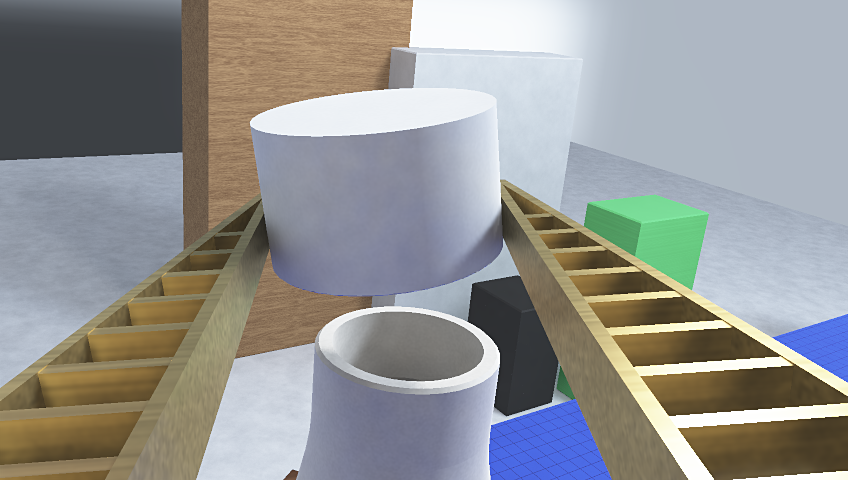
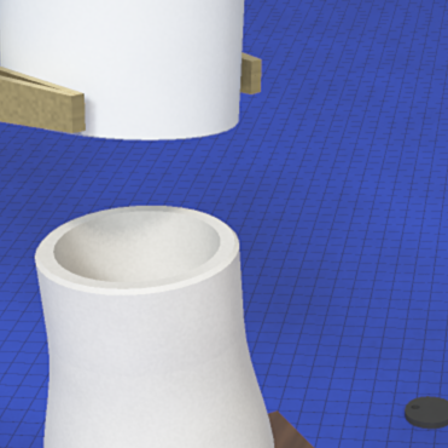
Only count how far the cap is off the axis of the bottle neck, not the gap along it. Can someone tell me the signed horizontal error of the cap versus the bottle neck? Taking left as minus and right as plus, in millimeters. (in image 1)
-6.0 mm
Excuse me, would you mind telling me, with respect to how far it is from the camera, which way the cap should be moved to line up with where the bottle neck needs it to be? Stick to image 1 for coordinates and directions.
Farther from the camera
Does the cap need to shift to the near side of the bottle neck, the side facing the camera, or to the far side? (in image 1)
far
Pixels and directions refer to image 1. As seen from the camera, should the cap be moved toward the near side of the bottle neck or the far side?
far
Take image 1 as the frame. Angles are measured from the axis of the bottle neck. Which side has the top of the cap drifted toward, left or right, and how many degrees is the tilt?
Left, 10°
